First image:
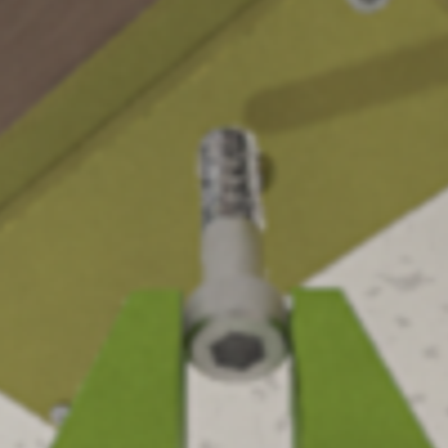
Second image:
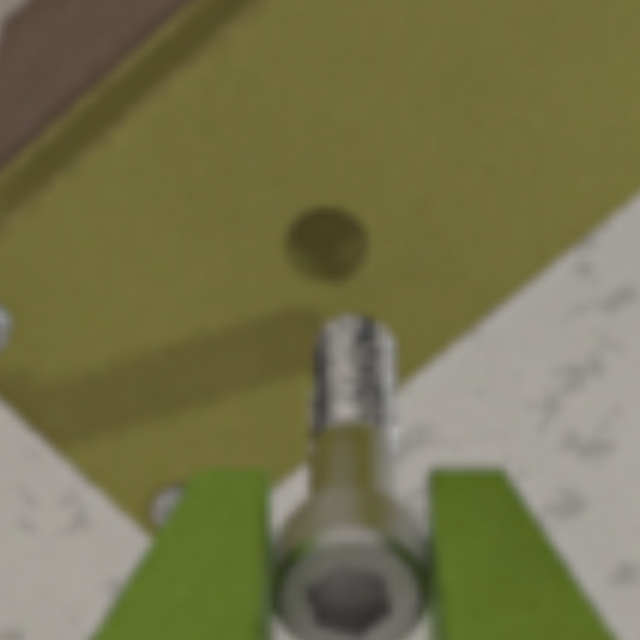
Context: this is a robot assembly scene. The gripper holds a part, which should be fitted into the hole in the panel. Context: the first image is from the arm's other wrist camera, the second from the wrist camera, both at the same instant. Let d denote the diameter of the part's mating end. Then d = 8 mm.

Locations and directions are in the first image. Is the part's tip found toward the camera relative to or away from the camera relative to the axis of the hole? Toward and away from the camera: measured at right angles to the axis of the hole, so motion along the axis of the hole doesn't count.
Toward
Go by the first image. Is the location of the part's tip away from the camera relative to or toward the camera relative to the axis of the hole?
Toward
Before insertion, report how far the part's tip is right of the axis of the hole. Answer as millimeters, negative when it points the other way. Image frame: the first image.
-2.6
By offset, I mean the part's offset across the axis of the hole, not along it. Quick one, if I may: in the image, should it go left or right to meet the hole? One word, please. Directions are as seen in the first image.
right
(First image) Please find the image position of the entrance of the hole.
x=247, y=173
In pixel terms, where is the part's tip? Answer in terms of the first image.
x=228, y=148
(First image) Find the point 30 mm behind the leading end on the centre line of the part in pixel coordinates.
x=235, y=295
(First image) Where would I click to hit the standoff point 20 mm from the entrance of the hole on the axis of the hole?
x=251, y=265
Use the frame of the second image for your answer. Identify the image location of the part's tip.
x=354, y=348
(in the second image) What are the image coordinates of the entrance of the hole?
x=326, y=246
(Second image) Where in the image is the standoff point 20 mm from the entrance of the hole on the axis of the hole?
x=324, y=341
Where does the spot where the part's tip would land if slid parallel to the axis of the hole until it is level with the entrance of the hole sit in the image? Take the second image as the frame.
x=354, y=322
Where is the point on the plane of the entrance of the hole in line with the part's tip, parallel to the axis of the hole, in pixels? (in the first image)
x=227, y=125
